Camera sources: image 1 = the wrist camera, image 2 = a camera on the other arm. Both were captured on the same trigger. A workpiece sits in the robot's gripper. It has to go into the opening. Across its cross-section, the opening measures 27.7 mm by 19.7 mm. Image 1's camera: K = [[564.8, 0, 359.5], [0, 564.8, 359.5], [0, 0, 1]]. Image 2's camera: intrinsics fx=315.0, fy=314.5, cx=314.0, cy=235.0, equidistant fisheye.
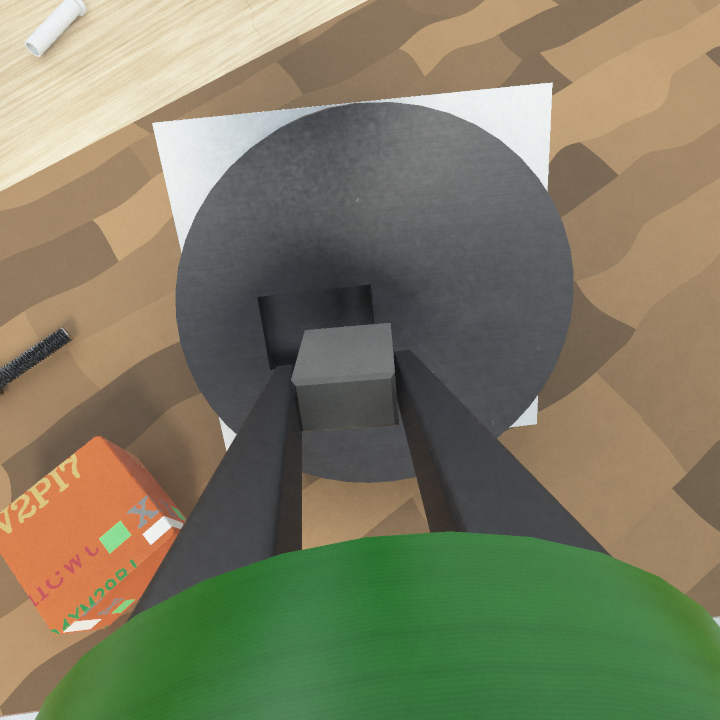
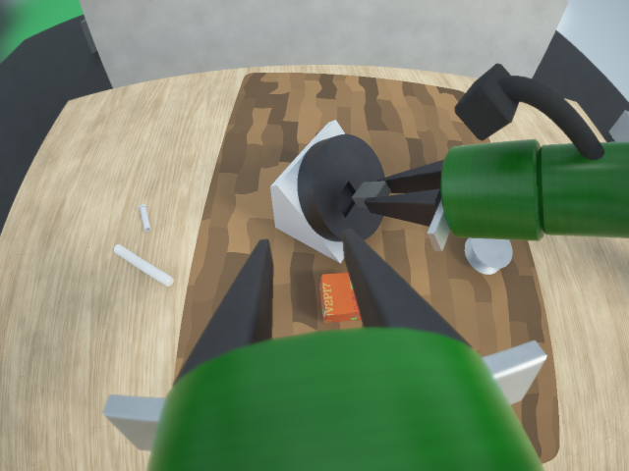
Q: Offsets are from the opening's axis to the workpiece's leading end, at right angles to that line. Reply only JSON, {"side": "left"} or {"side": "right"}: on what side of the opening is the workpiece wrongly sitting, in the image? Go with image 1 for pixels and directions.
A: {"side": "right"}

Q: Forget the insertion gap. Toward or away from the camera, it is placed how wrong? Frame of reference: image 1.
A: Too far away from the camera

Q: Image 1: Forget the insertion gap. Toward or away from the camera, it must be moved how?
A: Toward the camera

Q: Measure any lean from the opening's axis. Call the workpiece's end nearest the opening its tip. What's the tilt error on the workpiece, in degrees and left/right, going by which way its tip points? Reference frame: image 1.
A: 5° right
